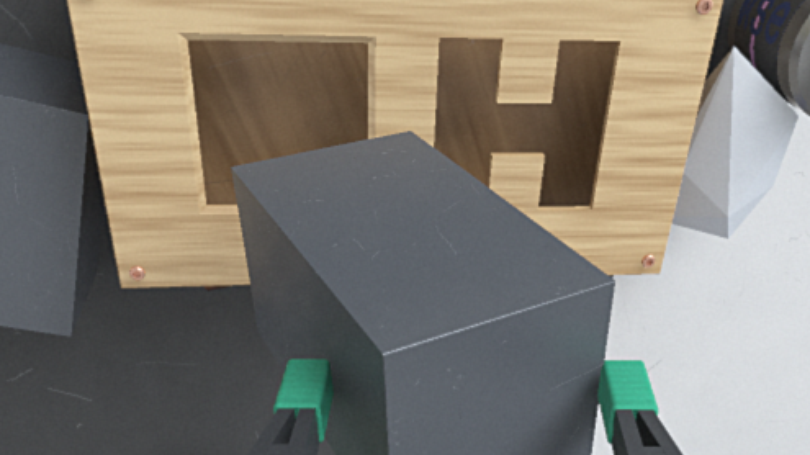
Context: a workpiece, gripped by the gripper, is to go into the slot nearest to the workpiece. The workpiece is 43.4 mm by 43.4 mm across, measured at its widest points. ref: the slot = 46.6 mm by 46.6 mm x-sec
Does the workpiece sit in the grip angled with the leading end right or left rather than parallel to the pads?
Left
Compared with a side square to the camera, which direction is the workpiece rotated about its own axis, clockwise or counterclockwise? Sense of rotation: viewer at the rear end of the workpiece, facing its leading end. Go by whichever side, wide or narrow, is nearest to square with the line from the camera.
Clockwise
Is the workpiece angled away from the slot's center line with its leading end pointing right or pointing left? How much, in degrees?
20.0° left
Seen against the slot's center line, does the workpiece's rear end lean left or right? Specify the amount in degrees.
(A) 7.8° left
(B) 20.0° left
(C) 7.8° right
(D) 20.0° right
D
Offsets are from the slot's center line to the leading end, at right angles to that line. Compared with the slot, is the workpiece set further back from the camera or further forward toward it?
Further back
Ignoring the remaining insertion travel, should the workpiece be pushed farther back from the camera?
No.
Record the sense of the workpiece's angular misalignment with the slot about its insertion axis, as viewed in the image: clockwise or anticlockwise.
anticlockwise
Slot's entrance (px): (283, 129)
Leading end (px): (332, 233)
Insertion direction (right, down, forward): [-0.15, -0.56, 0.82]
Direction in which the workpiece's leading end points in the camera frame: [-0.48, -0.51, 0.71]
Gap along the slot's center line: 0.0440 m
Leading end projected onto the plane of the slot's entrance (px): (326, 164)
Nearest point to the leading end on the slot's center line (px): (281, 195)
